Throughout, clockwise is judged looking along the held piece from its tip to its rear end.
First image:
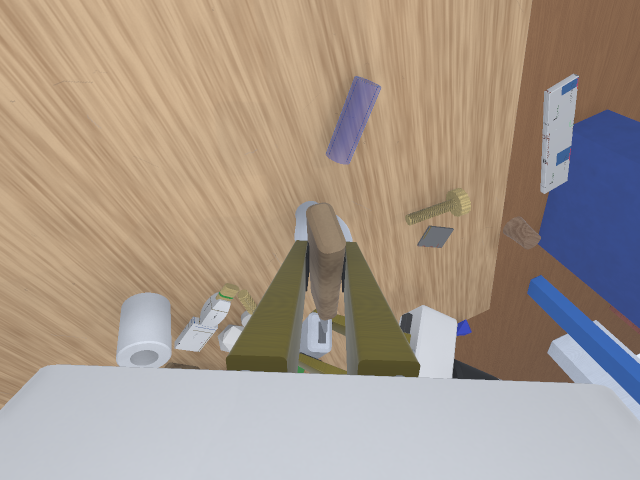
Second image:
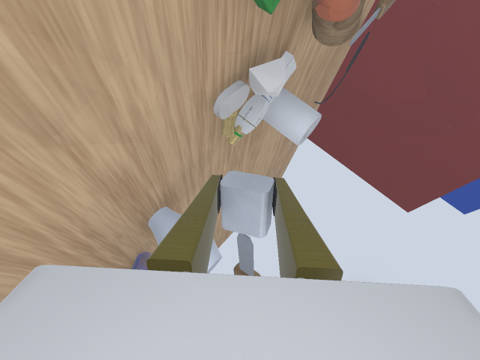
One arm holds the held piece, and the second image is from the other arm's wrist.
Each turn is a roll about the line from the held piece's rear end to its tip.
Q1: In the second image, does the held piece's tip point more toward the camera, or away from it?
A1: Toward
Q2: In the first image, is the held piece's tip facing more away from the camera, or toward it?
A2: Away
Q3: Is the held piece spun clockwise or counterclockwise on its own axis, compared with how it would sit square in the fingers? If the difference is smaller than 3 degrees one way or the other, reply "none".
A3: Clockwise
